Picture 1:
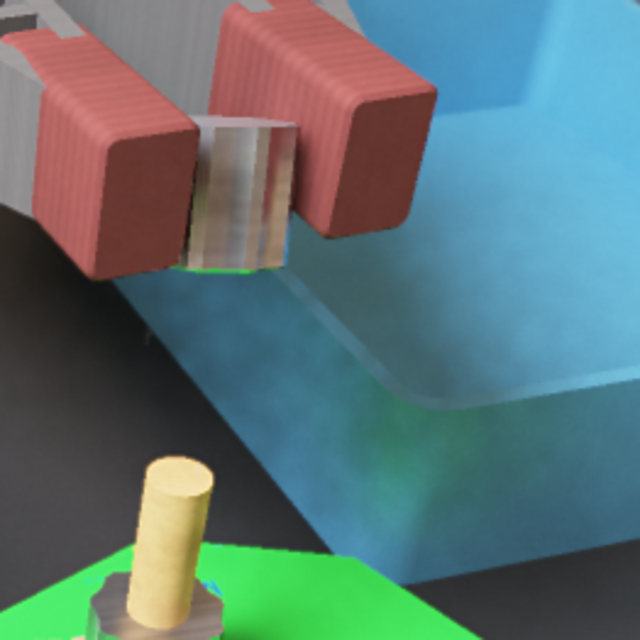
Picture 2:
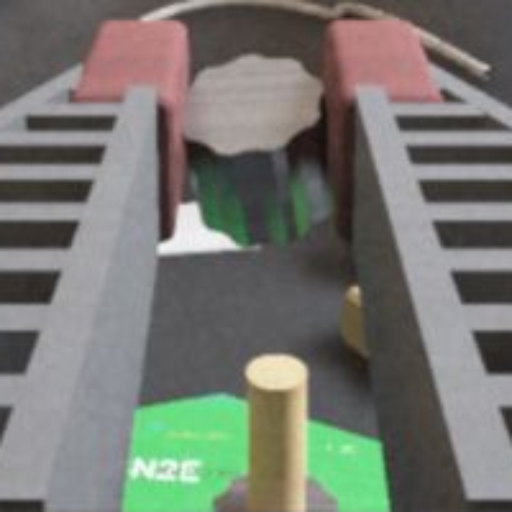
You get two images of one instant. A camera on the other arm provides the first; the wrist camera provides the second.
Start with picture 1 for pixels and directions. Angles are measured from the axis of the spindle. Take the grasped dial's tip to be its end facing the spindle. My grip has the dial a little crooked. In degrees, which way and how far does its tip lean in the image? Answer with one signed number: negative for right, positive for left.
-4.0°
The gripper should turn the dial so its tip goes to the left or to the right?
So the tip goes to the left.
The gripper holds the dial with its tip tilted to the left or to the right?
The tip is tilted to the right.
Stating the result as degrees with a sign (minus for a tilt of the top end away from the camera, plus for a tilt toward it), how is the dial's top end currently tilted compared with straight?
-20.5°
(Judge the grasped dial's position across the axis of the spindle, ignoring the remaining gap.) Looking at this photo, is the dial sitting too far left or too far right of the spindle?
It's sitting too far left.
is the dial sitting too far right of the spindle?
no
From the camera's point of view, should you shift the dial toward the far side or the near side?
The near side
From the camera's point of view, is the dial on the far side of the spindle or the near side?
The far side
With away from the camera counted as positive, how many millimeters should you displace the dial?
-3.5 mm
